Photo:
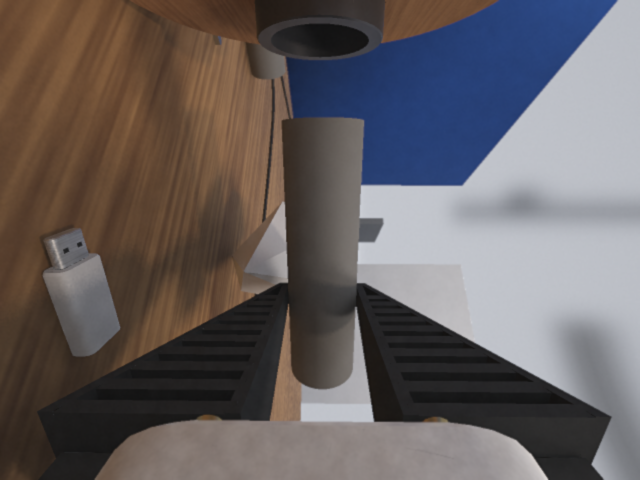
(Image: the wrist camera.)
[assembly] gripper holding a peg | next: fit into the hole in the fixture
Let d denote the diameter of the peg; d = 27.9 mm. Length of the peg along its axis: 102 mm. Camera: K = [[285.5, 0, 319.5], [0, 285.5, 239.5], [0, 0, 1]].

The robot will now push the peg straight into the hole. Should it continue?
Yes. It's lined up and straight, so slide it straight in.
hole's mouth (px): (319, 43)
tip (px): (322, 121)
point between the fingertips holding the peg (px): (322, 288)
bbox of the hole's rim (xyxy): [270, 23, 368, 57]
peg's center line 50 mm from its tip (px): (322, 257)
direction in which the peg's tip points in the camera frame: [0.00, -0.95, -0.32]
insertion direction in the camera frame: [0.00, -0.95, -0.31]
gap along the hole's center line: 22.9 mm
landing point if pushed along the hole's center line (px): (322, 42)
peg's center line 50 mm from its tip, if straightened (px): (322, 257)
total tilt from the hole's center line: 0°
